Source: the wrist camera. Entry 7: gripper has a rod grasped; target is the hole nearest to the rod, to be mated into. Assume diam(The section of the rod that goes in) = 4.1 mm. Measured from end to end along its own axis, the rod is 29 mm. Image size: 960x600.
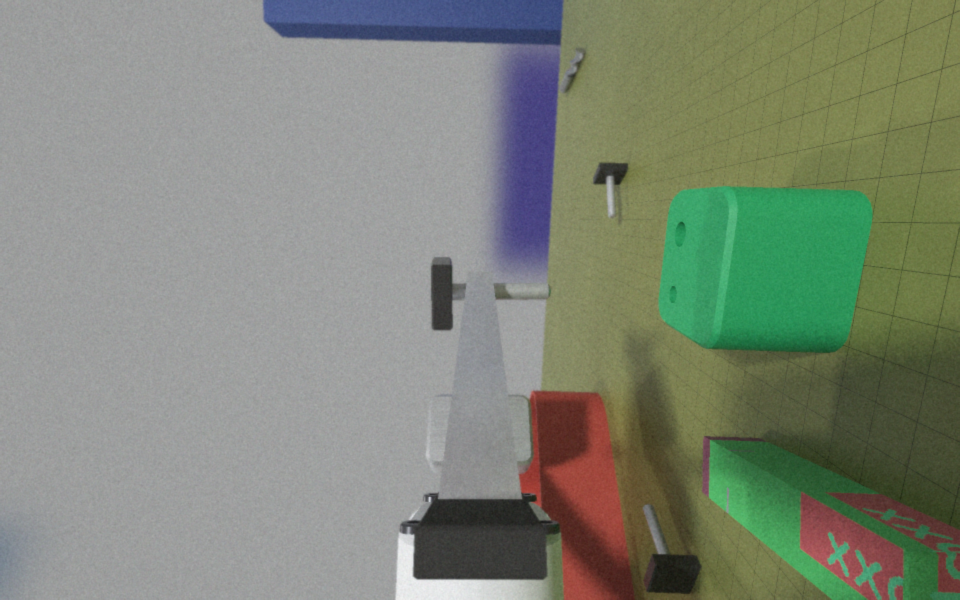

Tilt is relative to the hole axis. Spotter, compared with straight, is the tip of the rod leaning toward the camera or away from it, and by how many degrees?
Away from the camera, 5°
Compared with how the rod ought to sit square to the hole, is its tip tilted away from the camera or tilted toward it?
Away from the camera
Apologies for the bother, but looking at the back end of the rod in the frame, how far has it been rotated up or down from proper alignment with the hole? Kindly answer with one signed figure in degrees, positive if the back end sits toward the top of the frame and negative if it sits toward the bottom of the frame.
-2°
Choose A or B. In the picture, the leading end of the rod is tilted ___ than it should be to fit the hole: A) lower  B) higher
B
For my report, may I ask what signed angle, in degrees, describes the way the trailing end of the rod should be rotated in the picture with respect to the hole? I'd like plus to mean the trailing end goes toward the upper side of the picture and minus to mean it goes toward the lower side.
+2°
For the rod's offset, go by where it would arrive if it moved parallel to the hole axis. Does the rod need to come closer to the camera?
No.
